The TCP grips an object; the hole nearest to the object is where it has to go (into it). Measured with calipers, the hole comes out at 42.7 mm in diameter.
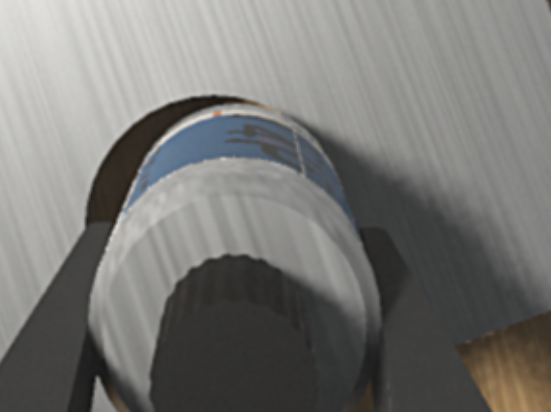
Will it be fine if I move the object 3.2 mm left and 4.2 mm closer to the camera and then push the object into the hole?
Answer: Not yet. That move goes the wrong way. Shift the object 3.2 mm left and 4.2 mm farther from the camera. Then guide it straight in.
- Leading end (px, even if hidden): [237, 207]
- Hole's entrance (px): [214, 227]
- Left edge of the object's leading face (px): [146, 194]
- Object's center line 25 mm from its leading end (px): [235, 269]
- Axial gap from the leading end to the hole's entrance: 1.7 mm
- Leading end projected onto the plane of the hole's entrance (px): [237, 204]
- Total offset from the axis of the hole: 5.3 mm
